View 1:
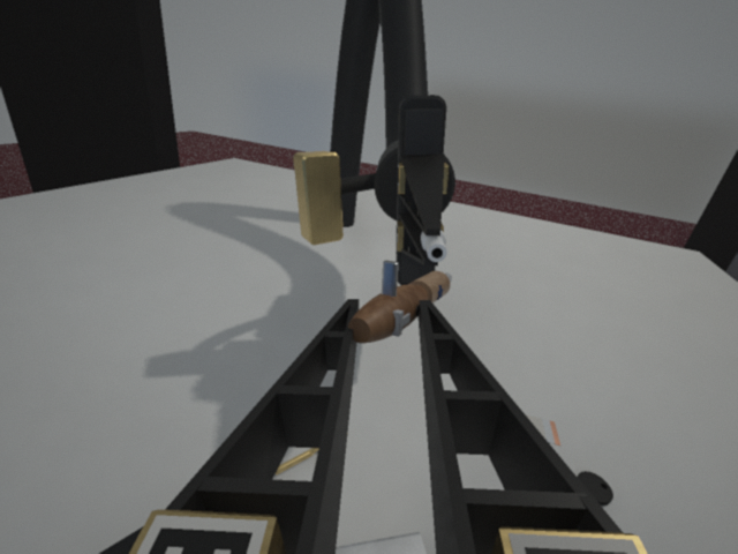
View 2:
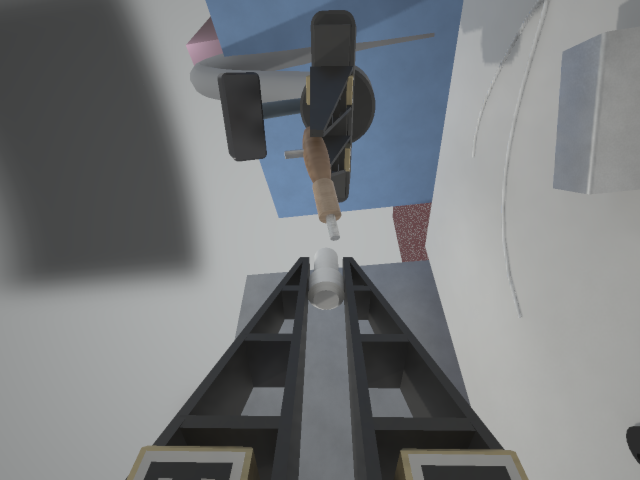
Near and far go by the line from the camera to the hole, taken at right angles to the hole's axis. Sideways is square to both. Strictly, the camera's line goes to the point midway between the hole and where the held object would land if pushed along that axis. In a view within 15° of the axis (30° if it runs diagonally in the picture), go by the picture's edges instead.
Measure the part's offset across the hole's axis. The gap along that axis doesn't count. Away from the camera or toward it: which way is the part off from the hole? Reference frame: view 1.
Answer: away

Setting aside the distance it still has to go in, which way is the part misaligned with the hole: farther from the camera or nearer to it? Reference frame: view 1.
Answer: Farther

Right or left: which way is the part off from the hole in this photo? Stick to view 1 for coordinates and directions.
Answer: It's off to the right.

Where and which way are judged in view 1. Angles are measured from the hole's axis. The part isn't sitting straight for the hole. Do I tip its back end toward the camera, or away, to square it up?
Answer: Away

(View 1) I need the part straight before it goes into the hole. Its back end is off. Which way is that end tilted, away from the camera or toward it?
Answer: Toward the camera.

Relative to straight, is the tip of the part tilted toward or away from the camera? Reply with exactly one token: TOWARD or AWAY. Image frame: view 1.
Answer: AWAY

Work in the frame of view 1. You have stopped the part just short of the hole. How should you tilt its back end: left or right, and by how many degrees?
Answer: Right, 22°

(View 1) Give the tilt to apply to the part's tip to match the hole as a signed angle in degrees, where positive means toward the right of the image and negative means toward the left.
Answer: -22°
